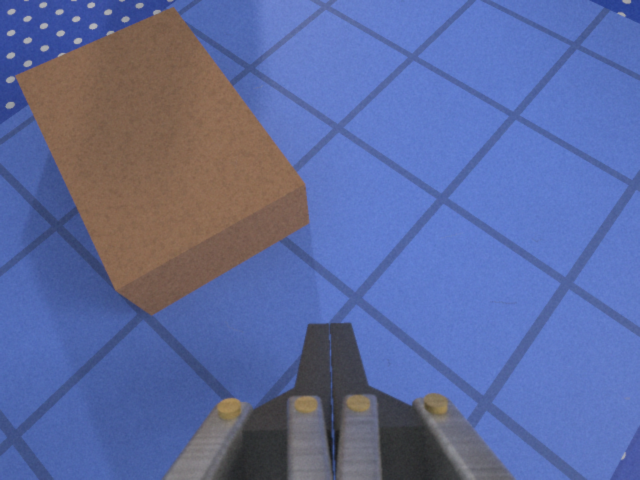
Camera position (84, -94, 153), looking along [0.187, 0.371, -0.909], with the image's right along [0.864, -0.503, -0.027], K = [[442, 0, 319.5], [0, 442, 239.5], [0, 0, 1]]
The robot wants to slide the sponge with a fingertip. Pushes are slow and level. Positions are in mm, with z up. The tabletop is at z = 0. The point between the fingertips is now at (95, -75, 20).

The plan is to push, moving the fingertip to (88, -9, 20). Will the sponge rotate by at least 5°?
No
